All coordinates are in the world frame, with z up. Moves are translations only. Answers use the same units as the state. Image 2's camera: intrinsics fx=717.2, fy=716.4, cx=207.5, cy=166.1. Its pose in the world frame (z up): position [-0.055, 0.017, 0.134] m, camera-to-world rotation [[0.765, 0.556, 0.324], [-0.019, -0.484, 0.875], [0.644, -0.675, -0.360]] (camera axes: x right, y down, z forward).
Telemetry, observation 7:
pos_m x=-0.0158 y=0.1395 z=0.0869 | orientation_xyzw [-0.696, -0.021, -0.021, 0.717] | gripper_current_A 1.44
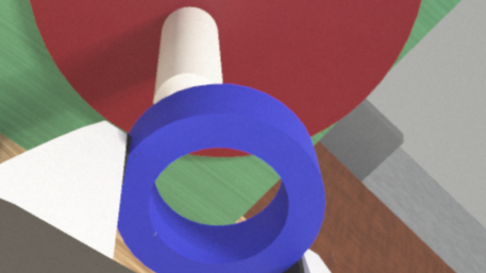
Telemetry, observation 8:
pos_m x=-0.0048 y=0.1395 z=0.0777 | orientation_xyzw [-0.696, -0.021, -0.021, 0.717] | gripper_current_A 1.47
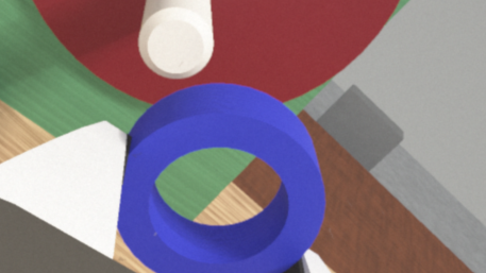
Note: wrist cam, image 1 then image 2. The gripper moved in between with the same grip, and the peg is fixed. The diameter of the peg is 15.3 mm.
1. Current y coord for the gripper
0.1395 m
